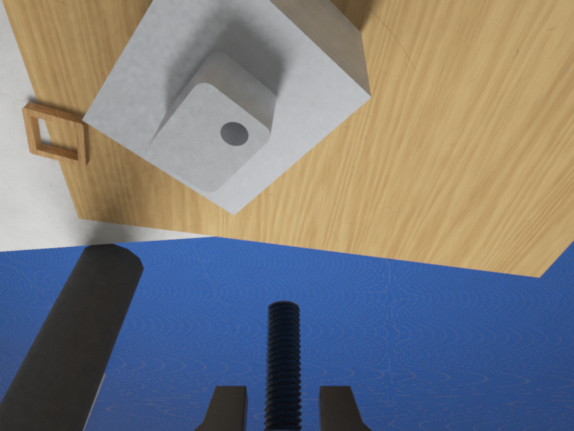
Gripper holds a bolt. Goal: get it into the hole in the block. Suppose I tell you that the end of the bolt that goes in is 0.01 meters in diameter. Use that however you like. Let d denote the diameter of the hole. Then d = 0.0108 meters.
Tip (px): [283, 307]
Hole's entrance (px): [234, 134]
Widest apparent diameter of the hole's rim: 29 px
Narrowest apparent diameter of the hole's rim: 23 px
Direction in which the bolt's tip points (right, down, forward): [0.00, -0.78, 0.63]
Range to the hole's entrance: 16.0 cm
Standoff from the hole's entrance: 61.9 mm
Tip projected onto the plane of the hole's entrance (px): [294, 177]
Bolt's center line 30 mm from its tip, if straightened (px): [274, 410]
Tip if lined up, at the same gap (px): [198, 262]

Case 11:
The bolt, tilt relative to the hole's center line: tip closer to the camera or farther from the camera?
Closer

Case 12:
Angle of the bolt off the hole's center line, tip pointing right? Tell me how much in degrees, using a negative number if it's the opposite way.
-5

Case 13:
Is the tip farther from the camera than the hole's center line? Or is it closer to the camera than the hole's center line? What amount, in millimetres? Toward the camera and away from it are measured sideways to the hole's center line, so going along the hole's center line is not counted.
Farther, 15.4 mm

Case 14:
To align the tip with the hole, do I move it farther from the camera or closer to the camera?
Closer
